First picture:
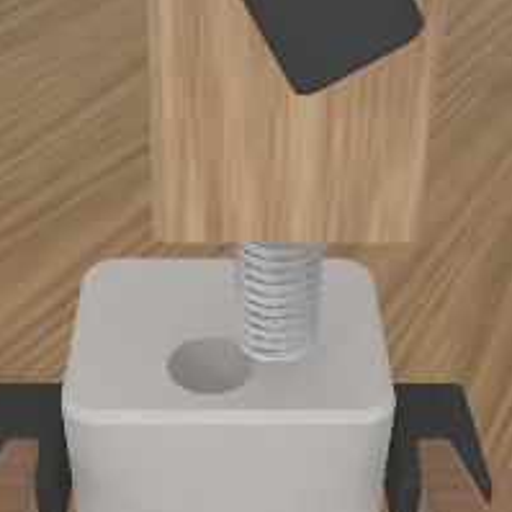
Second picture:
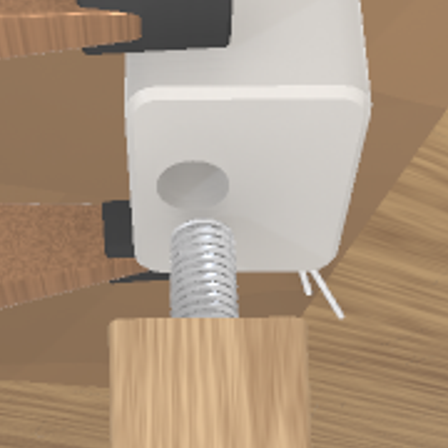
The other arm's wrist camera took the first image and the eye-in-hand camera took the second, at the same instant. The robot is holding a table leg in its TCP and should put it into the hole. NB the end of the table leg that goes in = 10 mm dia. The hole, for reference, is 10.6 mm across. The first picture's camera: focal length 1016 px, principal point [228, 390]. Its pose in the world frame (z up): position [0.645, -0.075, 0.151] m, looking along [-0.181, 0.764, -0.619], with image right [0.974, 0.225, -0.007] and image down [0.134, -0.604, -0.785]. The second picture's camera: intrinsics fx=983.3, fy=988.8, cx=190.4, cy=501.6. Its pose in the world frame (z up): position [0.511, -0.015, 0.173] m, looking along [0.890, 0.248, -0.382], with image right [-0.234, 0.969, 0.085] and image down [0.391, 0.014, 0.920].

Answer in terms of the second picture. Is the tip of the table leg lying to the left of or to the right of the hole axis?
Right

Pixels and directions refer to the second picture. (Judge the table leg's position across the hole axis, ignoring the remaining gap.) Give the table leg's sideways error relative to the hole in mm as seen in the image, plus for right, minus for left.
+1.2 mm

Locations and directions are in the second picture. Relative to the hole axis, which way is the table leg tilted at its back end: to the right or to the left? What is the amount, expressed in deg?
0 degrees

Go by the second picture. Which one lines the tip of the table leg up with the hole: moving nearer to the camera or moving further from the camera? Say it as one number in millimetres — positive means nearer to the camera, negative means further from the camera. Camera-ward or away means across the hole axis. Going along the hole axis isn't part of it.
7.9

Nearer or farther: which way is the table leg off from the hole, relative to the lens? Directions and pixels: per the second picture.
Farther

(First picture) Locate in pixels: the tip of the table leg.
[275, 338]

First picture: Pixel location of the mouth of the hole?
[210, 364]

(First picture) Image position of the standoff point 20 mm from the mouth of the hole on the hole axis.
[208, 224]

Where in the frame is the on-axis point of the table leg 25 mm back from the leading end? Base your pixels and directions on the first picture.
[283, 151]

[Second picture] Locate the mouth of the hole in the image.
[192, 186]

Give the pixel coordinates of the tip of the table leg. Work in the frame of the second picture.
[202, 237]

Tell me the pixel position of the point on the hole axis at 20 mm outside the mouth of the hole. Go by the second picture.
[195, 304]

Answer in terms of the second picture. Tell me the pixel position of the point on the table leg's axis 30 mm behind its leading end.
[207, 416]

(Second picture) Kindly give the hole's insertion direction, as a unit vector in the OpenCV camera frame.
[-0.02, -0.93, 0.38]

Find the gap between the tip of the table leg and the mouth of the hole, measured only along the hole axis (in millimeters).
3.0 mm

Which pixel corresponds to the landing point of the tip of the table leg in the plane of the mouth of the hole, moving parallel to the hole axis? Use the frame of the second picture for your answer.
[201, 221]

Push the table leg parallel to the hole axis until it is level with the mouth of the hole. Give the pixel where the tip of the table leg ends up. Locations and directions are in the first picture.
[275, 357]
